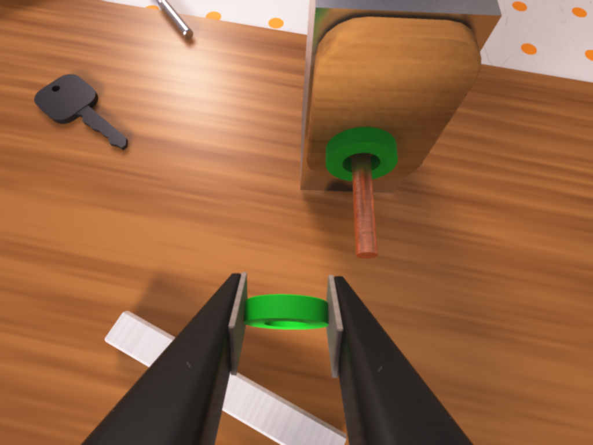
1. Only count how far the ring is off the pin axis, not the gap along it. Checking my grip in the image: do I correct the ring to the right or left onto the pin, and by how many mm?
Right, 22.8 mm
